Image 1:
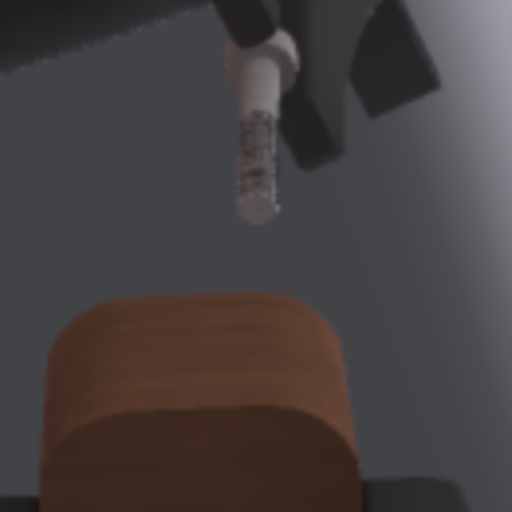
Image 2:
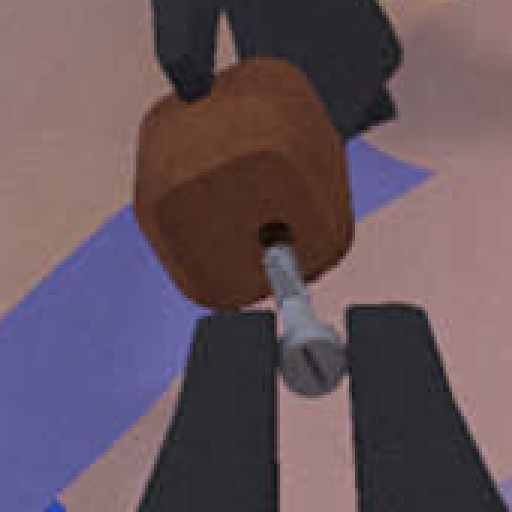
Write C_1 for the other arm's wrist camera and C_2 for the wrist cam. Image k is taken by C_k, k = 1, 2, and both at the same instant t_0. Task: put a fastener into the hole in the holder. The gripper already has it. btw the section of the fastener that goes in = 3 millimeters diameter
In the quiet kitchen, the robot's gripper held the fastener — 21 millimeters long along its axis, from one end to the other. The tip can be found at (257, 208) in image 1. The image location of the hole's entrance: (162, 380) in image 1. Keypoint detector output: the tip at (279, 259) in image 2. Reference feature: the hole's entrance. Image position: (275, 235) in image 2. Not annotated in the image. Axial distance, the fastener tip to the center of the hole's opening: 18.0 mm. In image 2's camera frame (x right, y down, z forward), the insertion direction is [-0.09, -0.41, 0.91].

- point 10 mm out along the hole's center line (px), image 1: (161, 308)
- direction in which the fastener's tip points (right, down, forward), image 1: [0.02, 0.58, -0.82]
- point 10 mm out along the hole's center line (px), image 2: (277, 288)
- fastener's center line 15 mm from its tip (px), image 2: (303, 332)
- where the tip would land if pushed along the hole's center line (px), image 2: (275, 165)
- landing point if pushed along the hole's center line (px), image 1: (269, 328)

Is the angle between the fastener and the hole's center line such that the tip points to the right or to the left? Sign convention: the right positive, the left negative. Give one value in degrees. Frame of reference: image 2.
-6.9

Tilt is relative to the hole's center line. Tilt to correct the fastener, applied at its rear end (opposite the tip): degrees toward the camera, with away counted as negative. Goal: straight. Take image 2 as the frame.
-7.2°

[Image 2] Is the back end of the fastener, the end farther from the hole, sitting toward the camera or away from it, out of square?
Toward the camera

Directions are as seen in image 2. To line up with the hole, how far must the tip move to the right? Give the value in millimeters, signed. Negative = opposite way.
-0.3

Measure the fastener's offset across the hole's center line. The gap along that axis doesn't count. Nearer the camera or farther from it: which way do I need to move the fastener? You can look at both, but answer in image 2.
Farther from it.

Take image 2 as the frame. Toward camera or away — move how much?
8.1 mm away from the camera.

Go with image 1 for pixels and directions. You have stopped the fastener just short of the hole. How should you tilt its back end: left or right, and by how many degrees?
Left, 3.8°

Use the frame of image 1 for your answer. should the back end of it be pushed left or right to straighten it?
left

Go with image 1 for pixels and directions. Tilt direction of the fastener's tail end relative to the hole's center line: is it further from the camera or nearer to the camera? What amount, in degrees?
9.2° nearer

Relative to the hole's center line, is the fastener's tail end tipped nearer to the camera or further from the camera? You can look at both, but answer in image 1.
nearer

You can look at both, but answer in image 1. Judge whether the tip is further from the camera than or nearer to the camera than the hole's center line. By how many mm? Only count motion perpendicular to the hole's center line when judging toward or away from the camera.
3.5 mm nearer

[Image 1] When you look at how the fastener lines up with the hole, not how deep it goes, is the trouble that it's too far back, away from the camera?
No
